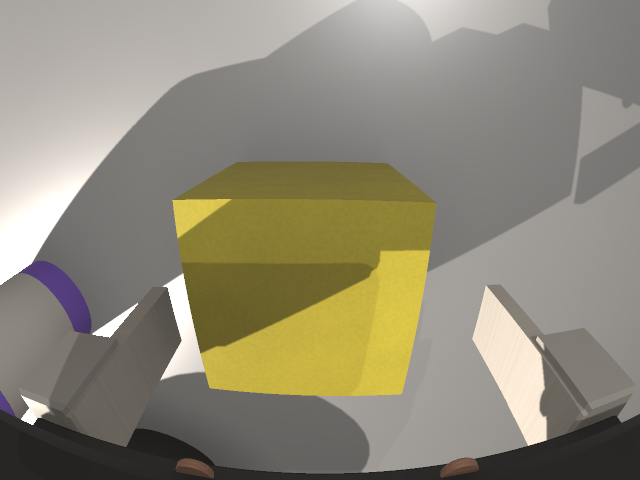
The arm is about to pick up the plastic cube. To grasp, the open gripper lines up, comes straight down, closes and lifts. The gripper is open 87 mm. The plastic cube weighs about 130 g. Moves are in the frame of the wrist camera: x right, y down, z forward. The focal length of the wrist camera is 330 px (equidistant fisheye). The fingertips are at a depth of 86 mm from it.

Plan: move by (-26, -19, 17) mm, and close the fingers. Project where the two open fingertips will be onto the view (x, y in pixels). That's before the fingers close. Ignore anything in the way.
(129, 247) and (381, 246)

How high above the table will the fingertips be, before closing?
16 mm

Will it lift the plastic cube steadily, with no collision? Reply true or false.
false
